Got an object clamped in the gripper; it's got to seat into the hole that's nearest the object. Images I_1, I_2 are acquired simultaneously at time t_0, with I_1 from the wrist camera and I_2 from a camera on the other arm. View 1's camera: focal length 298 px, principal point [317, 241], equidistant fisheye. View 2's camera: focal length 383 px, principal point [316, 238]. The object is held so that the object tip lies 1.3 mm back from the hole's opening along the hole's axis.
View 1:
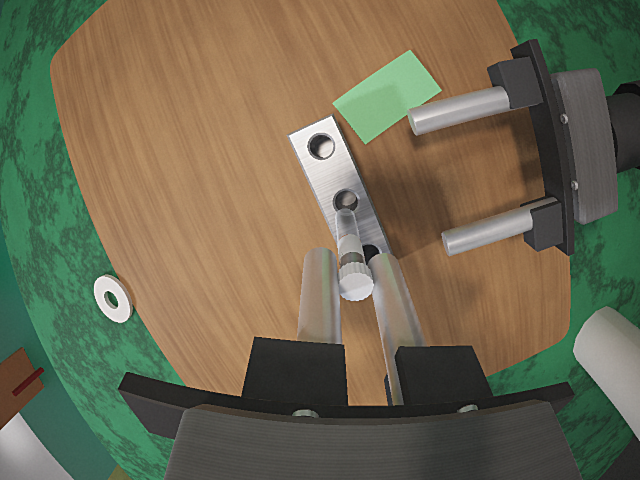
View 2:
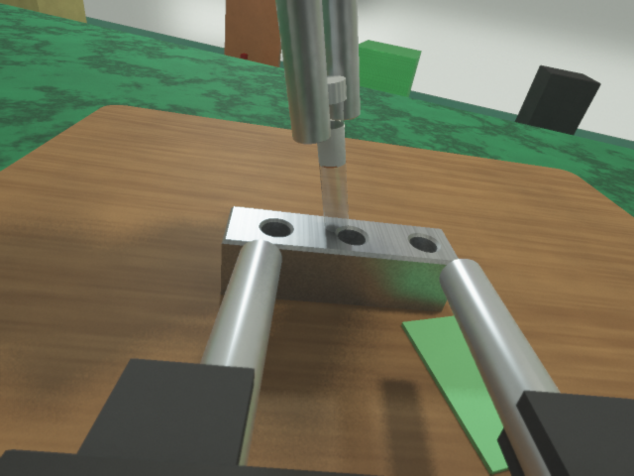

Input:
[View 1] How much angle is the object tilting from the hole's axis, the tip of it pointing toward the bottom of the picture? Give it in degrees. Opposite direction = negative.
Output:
-13

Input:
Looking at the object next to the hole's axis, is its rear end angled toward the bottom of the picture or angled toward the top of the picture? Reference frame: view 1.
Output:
Down

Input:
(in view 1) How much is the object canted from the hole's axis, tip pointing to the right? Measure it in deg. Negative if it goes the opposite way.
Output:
-5

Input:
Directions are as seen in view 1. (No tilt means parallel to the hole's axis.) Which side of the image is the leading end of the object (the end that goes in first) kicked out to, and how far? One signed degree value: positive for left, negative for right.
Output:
5°

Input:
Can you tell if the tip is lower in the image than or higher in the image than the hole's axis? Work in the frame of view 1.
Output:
Lower

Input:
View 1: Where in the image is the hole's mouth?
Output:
[346, 202]

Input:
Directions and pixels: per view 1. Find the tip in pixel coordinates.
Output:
[344, 216]

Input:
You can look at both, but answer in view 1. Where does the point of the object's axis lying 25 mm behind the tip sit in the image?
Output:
[348, 239]

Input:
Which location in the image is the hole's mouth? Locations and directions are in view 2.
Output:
[352, 235]

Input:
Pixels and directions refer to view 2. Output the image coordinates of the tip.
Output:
[336, 226]

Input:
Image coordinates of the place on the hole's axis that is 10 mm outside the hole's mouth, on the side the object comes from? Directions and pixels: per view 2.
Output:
[357, 215]

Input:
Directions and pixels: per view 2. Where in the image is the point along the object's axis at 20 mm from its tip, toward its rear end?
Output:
[334, 185]

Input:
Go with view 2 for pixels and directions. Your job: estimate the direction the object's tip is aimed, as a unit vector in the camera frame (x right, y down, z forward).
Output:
[0.09, 0.83, 0.55]

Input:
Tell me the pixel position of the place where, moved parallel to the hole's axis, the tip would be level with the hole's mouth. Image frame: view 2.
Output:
[336, 228]

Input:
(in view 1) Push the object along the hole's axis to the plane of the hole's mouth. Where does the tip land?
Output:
[344, 216]

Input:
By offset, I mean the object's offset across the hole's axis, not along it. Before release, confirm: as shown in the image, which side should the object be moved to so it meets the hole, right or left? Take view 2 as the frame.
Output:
Right

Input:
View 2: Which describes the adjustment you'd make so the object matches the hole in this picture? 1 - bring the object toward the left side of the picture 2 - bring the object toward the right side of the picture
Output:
2

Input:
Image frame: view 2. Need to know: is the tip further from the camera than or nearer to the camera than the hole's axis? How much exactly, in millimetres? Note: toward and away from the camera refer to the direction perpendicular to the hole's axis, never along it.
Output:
2.1 mm further

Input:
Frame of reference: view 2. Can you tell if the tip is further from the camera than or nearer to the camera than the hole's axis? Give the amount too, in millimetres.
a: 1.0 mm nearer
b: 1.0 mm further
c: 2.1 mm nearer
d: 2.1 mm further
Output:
d
